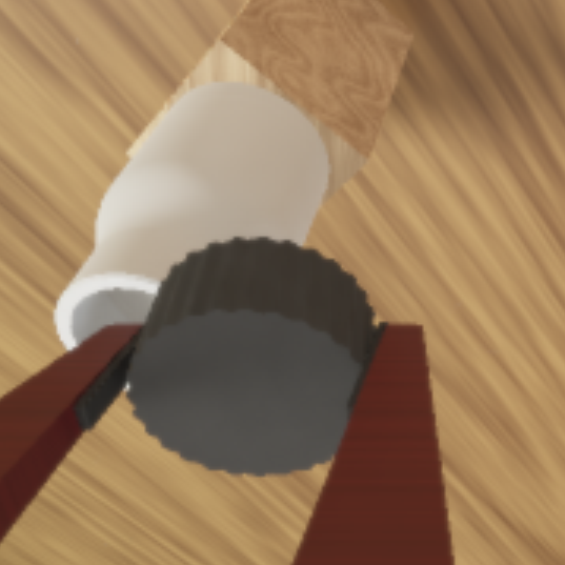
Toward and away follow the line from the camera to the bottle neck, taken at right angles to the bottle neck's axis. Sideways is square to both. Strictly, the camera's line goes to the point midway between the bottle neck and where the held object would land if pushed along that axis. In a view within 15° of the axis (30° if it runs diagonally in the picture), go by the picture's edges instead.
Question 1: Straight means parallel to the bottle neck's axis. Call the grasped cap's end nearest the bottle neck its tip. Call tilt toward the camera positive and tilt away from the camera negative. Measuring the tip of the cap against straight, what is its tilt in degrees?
-5°

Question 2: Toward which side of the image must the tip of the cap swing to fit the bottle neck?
Right

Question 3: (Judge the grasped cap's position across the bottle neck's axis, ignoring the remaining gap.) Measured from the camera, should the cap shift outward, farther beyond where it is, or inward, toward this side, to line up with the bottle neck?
Outward

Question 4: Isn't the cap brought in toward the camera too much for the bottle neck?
Yes

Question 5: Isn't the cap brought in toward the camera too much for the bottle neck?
Yes

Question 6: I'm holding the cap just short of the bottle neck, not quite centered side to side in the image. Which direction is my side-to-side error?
Rightward.

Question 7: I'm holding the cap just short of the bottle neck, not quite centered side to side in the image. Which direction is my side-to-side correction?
Leftward.
